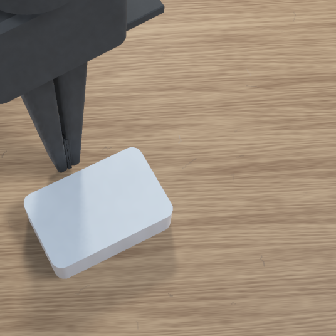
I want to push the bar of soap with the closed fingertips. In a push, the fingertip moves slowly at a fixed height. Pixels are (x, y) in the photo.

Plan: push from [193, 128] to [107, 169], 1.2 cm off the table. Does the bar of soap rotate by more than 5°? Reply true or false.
true
